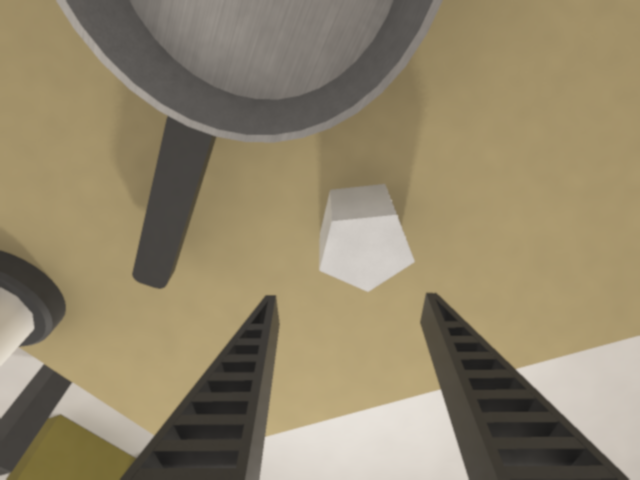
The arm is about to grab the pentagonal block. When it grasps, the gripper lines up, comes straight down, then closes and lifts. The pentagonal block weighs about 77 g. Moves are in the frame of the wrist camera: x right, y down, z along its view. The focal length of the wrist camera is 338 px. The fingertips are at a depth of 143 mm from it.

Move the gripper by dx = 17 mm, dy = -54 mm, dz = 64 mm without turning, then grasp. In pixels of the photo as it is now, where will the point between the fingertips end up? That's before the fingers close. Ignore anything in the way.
[369, 199]

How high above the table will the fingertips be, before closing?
14 mm

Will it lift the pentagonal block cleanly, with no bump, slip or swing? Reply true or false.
true

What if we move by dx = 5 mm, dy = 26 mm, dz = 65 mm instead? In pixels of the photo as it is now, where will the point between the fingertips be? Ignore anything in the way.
[348, 329]

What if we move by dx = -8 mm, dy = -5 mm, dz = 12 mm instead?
[331, 292]

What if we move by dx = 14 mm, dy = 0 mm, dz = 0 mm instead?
[383, 309]

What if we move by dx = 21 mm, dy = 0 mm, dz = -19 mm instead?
[413, 319]

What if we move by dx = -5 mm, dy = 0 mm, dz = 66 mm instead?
[332, 287]

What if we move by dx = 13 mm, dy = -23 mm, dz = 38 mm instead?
[368, 251]

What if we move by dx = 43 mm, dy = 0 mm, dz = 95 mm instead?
[399, 281]

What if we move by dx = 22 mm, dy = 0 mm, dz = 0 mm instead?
[401, 309]
